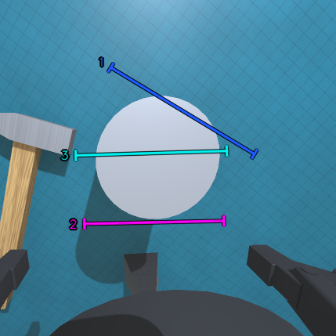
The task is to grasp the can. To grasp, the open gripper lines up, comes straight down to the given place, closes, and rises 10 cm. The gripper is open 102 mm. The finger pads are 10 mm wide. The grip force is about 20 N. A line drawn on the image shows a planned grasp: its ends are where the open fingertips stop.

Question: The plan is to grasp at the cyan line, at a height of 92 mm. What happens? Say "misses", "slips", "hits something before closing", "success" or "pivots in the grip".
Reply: success
